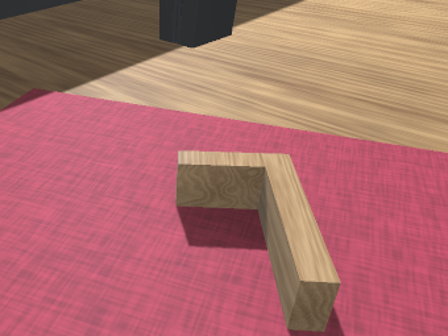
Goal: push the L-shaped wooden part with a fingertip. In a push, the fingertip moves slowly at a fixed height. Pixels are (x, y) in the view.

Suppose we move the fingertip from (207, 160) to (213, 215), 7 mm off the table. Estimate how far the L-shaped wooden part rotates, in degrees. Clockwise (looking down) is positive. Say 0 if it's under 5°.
-29
